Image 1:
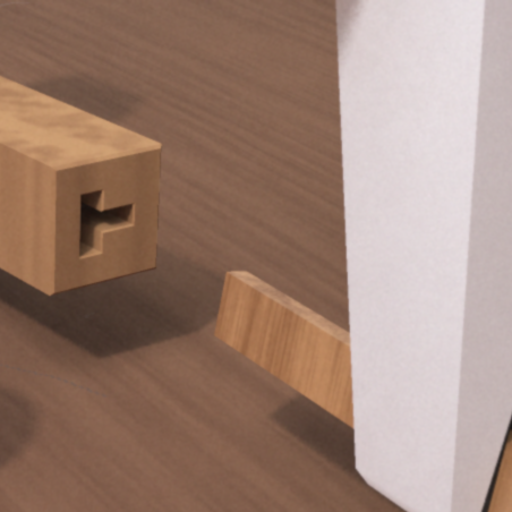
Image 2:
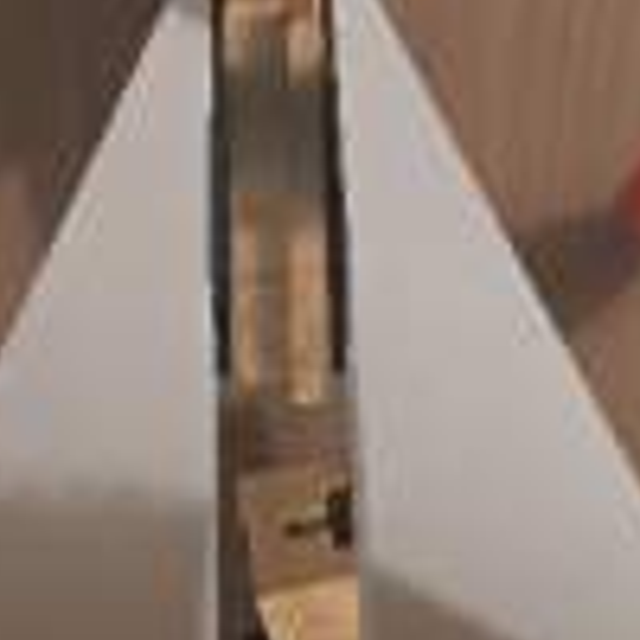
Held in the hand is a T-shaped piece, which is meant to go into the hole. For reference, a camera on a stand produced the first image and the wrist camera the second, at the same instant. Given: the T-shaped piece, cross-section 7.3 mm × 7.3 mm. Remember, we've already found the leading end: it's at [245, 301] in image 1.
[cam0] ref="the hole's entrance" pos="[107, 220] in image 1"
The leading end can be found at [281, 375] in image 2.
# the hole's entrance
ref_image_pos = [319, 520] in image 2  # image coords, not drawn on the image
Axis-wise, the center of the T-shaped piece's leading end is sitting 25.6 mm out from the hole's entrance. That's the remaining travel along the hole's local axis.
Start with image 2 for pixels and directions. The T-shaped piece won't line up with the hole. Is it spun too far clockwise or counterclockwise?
It's spun 9° too far clockwise.

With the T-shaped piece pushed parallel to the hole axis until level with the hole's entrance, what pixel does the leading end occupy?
[316, 508]

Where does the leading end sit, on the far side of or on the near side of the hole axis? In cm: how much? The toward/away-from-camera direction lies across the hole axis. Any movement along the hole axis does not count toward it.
far side, 0.15 cm

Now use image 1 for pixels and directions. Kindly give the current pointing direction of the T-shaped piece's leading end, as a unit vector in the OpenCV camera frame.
[-0.43, -0.40, 0.81]

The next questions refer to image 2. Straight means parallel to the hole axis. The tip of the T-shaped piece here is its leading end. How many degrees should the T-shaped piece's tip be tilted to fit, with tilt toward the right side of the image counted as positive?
7°

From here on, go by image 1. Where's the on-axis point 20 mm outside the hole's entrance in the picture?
[213, 272]

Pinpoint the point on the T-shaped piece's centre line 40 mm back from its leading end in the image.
[482, 449]

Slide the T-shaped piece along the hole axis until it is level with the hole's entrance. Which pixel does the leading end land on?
[107, 232]

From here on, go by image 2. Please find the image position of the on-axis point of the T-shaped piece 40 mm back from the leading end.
[273, 86]

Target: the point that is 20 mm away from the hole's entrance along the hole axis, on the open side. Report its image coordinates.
[292, 419]

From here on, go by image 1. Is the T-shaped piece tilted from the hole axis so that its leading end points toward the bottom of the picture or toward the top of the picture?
up
